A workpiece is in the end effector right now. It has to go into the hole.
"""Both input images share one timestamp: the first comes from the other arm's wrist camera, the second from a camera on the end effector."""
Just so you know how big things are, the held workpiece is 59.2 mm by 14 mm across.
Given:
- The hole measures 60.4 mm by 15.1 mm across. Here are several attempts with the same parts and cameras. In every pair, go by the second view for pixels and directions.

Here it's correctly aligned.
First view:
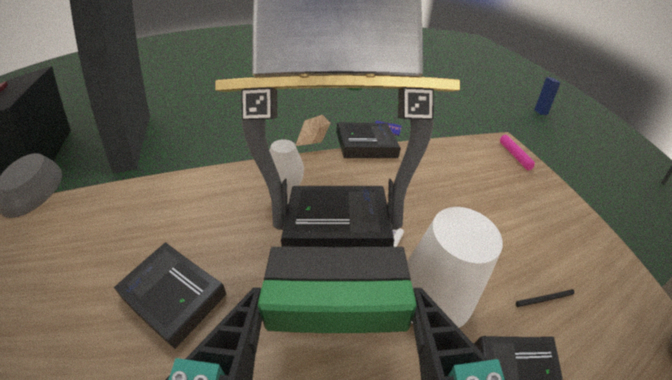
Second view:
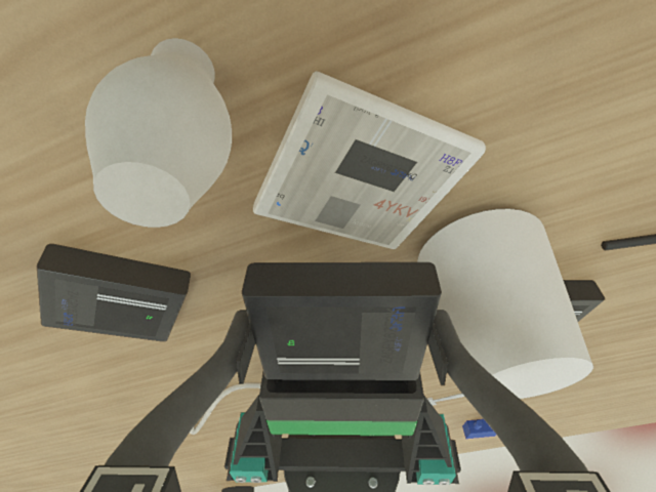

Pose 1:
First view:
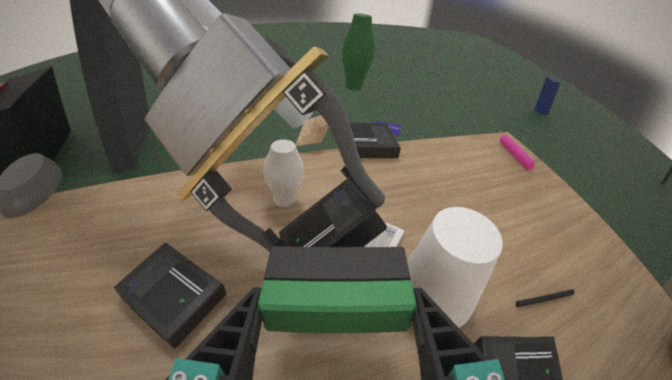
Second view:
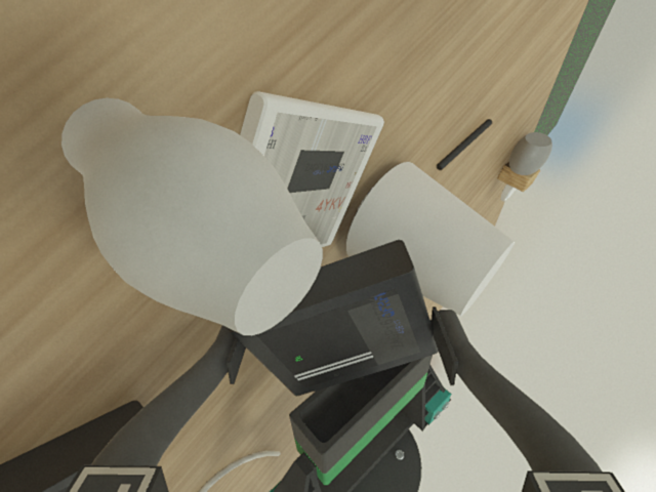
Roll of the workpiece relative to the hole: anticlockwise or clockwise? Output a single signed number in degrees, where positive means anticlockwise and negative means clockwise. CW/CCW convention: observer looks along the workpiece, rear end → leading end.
-33.9
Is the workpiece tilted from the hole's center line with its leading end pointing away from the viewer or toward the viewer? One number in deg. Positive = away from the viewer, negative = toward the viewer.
5.2
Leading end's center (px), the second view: (361, 359)
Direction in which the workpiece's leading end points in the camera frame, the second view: [0.34, 0.65, 0.68]
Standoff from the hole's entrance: 9.4 mm

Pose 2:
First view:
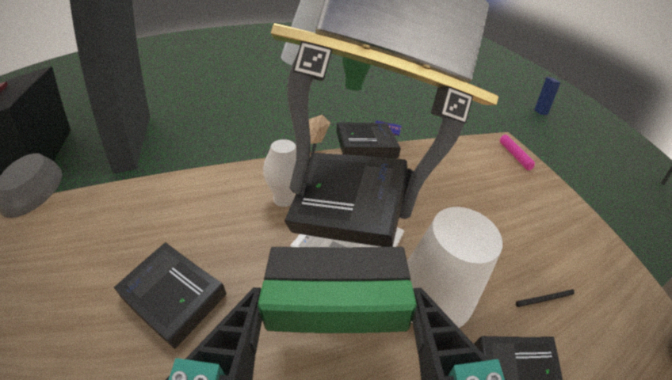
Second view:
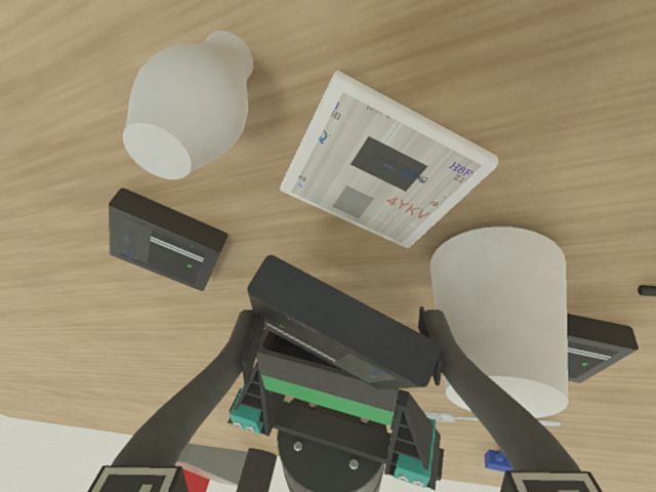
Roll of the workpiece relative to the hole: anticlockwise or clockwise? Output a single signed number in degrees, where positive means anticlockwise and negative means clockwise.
-8.6
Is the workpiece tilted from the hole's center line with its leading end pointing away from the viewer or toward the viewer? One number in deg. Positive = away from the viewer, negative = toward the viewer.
25.8
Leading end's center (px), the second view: (324, 340)
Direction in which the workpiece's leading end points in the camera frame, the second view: [-0.13, 0.35, 0.93]
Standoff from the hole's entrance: 15.1 mm

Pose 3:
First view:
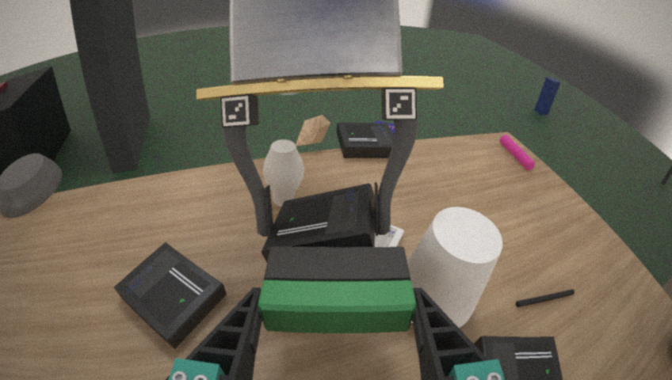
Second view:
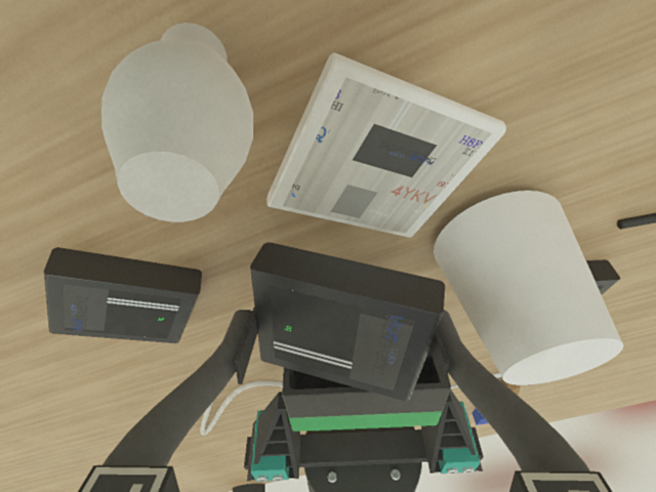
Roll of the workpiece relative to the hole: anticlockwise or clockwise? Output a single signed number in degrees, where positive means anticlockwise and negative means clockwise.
-16.8
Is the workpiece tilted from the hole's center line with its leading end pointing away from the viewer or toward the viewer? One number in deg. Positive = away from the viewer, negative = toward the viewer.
-3.6
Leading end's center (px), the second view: (336, 365)
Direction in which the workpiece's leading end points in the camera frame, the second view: [-0.05, 0.75, 0.66]
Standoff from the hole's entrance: 5.3 mm
